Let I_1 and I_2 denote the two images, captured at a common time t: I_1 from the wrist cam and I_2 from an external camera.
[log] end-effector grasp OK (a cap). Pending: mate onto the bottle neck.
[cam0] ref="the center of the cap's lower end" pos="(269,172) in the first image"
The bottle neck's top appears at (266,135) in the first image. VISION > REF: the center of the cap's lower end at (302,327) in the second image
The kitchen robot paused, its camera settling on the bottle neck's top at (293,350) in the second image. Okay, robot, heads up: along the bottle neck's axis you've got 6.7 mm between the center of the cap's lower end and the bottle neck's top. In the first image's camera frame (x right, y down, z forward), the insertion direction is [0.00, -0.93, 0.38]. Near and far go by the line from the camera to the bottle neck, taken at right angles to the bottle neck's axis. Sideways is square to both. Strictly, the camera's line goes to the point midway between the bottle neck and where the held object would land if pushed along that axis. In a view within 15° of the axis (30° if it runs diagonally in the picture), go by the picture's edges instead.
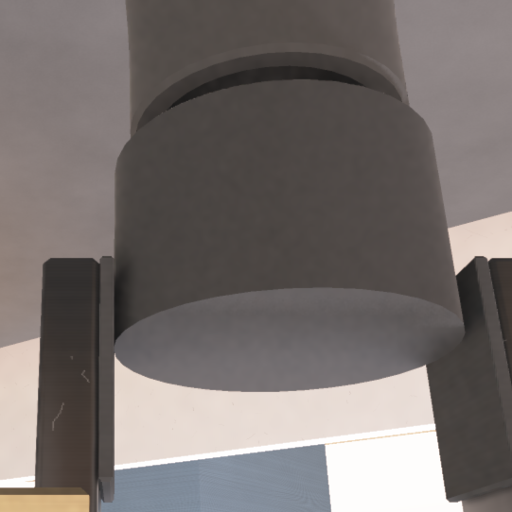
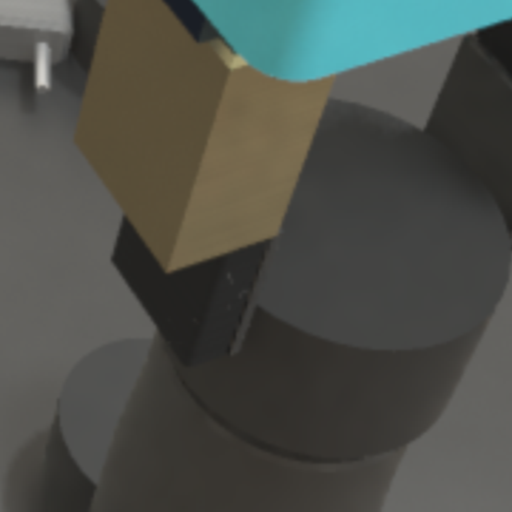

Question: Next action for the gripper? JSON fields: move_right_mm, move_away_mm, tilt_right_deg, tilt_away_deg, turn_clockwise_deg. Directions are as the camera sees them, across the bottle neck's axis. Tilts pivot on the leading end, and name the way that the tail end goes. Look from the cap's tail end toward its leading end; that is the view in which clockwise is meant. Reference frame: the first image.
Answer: {"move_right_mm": 0.0, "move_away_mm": 0.0, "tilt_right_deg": 0, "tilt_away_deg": 0, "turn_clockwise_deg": 0}
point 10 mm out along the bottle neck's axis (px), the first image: (270,191)
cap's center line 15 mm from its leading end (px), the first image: (275,260)
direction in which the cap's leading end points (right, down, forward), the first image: [0.01, -0.93, 0.38]
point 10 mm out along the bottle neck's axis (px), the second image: (307,314)
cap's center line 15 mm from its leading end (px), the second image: (324,271)
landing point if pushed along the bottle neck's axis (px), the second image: (293,350)
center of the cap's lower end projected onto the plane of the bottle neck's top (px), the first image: (266,135)

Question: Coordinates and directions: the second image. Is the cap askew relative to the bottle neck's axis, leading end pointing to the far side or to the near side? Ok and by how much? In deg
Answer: 0°
